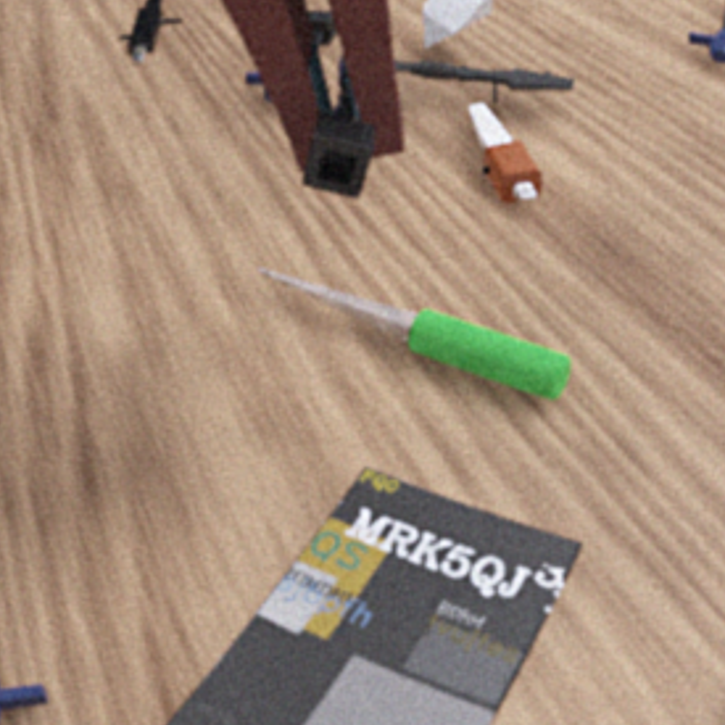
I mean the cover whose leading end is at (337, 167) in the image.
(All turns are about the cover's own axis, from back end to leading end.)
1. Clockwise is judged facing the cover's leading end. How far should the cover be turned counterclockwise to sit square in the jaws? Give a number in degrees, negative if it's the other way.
26.8
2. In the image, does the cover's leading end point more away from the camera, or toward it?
Toward
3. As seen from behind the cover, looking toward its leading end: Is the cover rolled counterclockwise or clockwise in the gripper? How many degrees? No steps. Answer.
Counterclockwise, 26.8°
